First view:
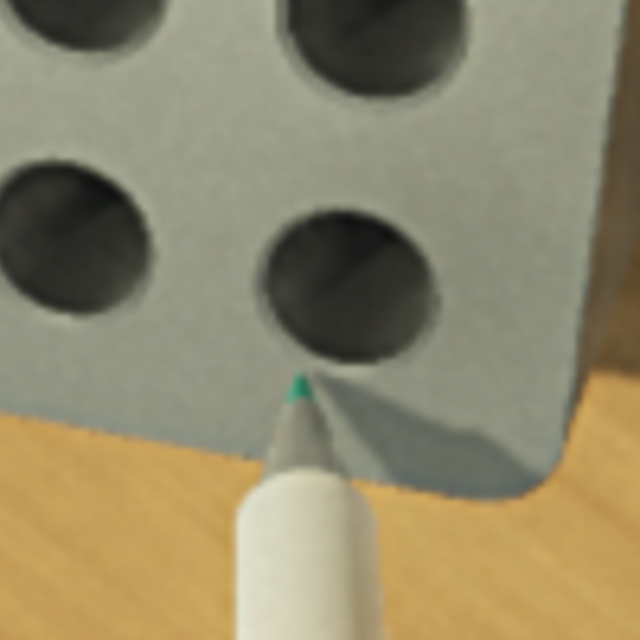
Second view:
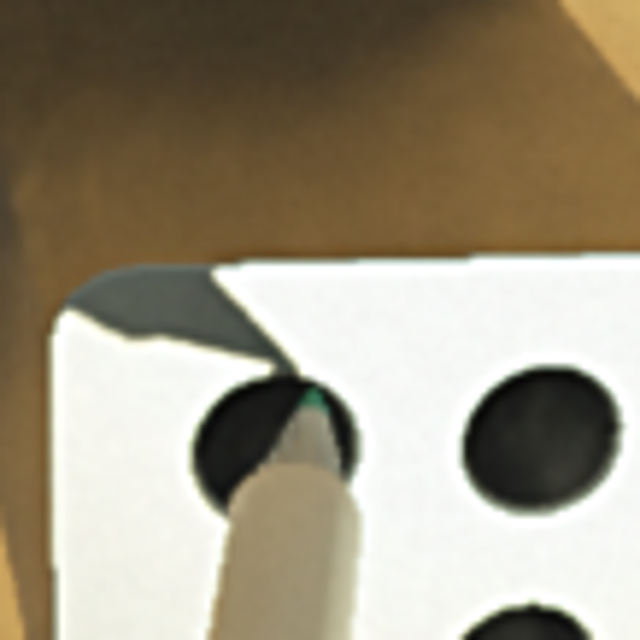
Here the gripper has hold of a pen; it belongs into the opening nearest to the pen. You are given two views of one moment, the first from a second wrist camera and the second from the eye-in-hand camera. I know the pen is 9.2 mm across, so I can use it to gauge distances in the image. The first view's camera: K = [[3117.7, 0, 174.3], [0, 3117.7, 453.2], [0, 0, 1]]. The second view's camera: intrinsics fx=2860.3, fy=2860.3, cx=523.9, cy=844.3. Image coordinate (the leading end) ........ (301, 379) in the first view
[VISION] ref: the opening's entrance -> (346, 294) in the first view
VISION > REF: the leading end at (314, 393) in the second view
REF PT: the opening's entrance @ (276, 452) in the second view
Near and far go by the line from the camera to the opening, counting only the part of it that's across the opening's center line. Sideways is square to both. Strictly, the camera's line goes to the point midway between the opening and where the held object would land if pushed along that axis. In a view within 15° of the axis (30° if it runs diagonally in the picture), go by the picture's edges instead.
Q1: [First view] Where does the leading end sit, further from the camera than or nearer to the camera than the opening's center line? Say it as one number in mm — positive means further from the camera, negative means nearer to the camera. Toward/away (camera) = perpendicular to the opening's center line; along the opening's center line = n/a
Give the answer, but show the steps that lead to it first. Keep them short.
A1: The first view: leading end at (301, 379), opening at (346, 294)
The second view: leading end at (314, 393), opening at (276, 452)
Let g be the gap along the axis, d the offset away from the first view's camera, and s the offset to the right in the first view
s ≈ -0.1 mm
In the first view it looks 6.8 mm out along the axis: 0.49 g + 0.87 d = 6.8
In the second view it looks -2.9 mm out along the axis: 0.48 g - 0.67 d - 0.57 s = -2.9
Solving: g = 2.7 mm, d = 6.3 mm
Answer: 6.3
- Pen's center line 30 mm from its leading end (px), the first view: (309, 613)
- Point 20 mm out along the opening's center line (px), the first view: (277, 428)
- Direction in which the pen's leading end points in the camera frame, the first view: [0.02, -0.50, 0.86]
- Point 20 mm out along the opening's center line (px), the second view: (328, 583)
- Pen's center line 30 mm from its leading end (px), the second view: (286, 595)
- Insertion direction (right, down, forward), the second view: [-0.25, -0.56, 0.79]
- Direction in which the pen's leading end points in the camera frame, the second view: [0.00, -0.56, 0.83]
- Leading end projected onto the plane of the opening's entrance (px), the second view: (308, 378)
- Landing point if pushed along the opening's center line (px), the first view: (309, 362)
